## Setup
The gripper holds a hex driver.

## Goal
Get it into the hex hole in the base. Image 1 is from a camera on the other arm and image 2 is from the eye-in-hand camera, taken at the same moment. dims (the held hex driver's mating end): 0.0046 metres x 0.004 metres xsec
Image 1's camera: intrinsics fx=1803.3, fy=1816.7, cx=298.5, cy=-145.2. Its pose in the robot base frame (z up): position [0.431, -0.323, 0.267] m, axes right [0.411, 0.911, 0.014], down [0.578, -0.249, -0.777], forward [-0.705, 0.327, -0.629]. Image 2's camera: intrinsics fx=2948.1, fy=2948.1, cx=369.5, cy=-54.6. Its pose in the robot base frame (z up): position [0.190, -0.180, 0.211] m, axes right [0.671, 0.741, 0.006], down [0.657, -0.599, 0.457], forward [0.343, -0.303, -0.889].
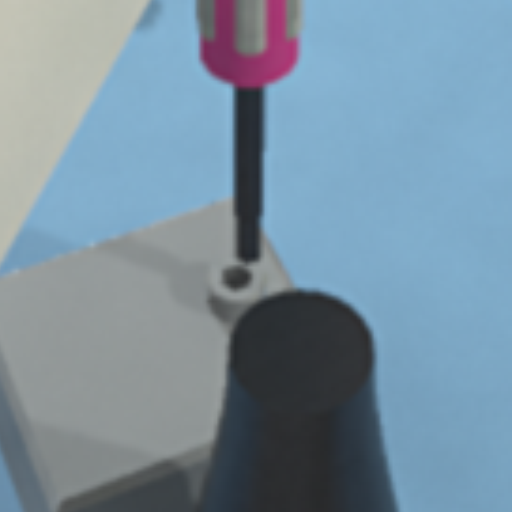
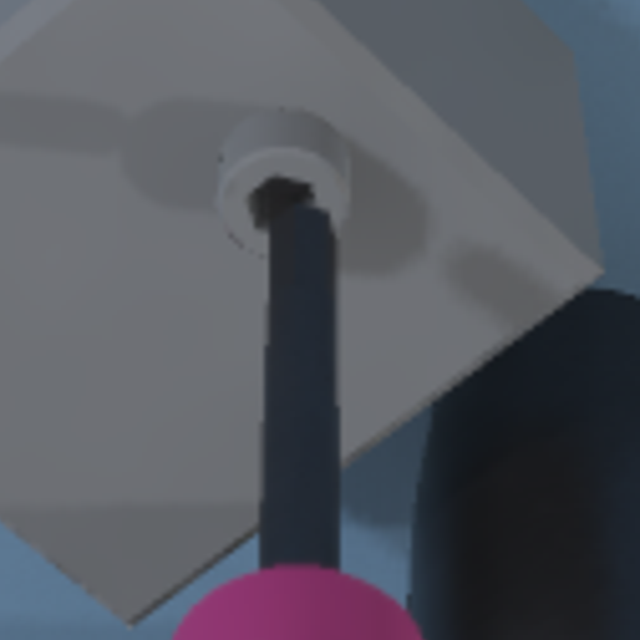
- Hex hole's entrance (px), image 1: (236, 277)
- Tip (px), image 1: (248, 254)
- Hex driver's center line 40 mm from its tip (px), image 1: (249, 70)
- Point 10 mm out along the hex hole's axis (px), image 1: (236, 236)
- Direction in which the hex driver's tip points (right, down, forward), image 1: [-0.02, 0.78, 0.63]
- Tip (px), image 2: (303, 229)
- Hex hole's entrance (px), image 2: (282, 206)
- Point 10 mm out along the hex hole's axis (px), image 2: (279, 288)
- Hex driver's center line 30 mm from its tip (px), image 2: (299, 508)
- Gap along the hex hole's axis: 4.8 mm
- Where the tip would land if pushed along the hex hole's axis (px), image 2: (304, 191)
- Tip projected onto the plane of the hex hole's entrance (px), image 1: (248, 274)
